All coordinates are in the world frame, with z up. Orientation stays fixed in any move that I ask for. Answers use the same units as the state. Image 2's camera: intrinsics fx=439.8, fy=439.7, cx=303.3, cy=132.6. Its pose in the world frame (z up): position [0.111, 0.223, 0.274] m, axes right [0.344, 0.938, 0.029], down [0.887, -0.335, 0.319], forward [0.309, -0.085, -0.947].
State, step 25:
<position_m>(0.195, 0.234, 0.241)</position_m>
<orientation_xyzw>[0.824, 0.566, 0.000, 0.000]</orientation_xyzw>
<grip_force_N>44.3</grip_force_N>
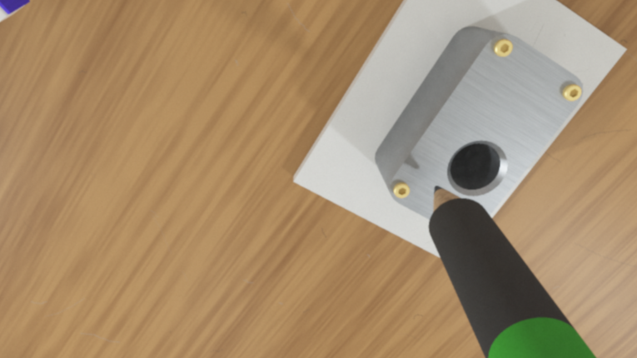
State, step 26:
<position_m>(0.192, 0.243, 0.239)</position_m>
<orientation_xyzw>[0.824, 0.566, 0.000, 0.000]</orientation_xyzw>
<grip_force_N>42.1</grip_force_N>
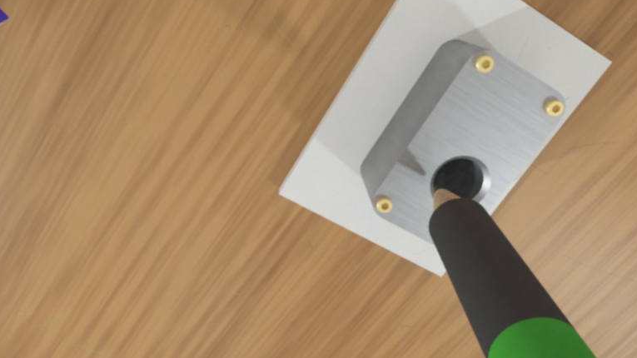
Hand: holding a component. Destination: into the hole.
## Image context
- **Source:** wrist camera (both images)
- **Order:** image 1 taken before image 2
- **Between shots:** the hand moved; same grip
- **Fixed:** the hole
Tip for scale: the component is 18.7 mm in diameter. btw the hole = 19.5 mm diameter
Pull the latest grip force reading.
42.1 N
